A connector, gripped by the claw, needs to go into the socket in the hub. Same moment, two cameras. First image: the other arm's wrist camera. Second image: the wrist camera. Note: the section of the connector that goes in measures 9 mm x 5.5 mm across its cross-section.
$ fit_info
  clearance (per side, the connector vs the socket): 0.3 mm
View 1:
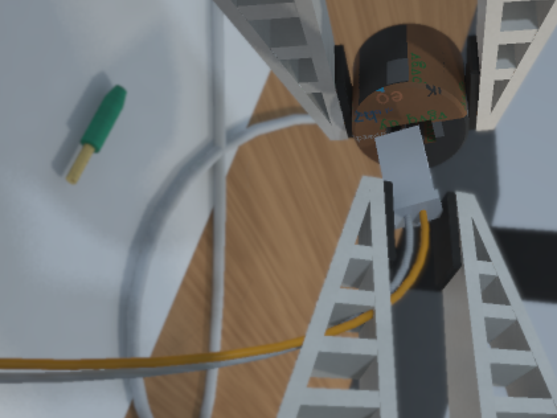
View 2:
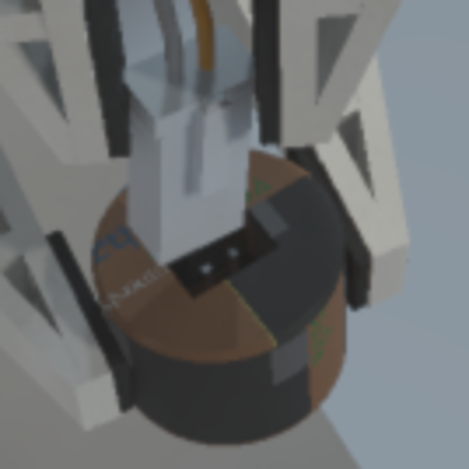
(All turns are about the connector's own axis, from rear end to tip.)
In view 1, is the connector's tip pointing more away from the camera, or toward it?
away
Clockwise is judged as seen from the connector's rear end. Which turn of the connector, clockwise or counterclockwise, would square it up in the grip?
clockwise
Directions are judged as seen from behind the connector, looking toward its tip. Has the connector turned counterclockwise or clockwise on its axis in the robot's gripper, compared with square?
counterclockwise
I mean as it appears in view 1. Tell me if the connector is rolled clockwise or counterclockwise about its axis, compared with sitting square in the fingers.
counterclockwise
